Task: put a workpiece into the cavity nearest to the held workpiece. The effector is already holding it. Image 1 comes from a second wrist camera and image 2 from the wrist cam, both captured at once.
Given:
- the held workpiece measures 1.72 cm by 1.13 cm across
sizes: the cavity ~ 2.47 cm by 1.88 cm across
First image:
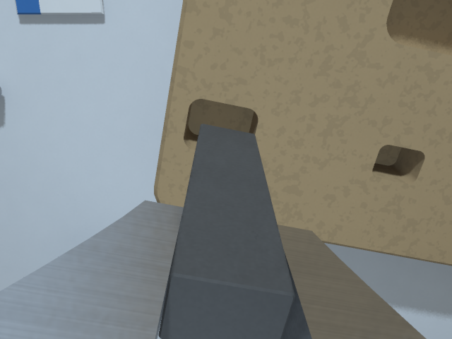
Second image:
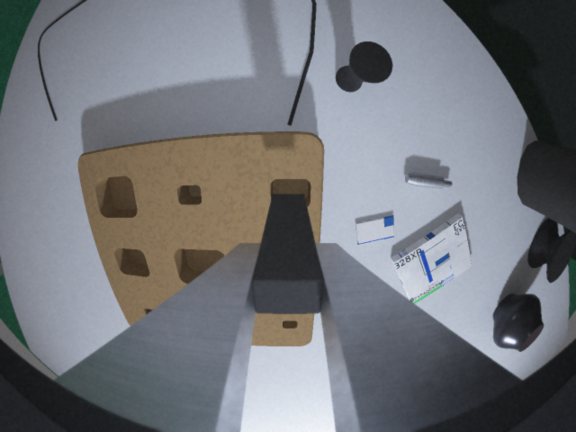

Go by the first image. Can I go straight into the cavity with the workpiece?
Yes. It's lined up and straight, so push it straight in.
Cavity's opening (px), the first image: x=220, y=129
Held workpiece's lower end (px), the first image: x=224, y=145
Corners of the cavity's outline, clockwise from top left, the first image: x=190, y=96, x=260, y=110, x=248, y=160, x=181, y=147
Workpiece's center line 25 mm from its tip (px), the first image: x=224, y=175
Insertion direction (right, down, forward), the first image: [0.00, -0.36, 0.93]
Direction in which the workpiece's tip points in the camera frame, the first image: [0.00, -0.36, 0.93]
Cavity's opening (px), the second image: x=290, y=193
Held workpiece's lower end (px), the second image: x=288, y=203
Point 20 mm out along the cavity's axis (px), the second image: x=291, y=203
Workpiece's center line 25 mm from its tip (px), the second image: x=288, y=220
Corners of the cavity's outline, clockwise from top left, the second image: x=270, y=178, x=311, y=179, x=310, y=208, x=270, y=208
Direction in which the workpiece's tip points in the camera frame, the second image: [0.00, -0.35, 0.94]
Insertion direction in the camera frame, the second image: [0.00, -0.36, 0.93]
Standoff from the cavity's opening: 19 mm
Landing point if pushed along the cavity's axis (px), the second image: x=288, y=194
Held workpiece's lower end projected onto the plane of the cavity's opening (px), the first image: x=224, y=129
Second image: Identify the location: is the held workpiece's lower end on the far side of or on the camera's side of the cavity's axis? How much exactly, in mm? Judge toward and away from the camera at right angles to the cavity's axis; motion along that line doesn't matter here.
0 mm
